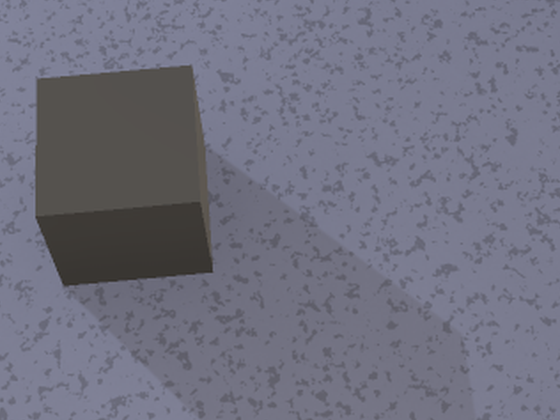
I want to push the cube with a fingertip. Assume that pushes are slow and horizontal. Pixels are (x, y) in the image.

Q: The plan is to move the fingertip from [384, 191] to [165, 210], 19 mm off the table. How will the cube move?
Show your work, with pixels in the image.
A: In the image, it goes mostly left.
The center of mass is at [126, 177]. Projected to the push's height, it's at [124, 168].
The push's line passes below the center of mass.
Pushing left, below the center of mass, turns it clockwise.
Answer: It slides, and turns clockwise by about 30° (seen from above).
